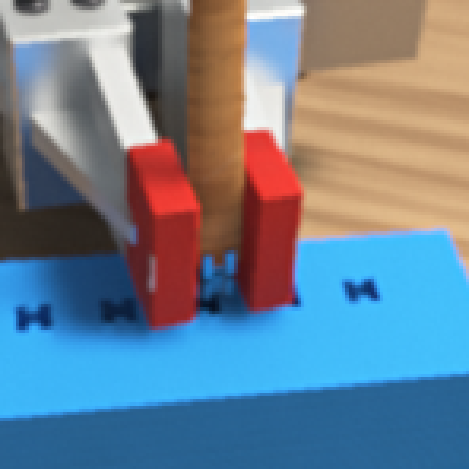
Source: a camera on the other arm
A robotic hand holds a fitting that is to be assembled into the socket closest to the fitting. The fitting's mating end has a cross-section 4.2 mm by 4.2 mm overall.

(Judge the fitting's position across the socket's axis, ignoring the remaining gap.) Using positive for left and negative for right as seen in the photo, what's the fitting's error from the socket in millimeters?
-1.6 mm
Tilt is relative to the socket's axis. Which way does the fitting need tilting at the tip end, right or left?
Left
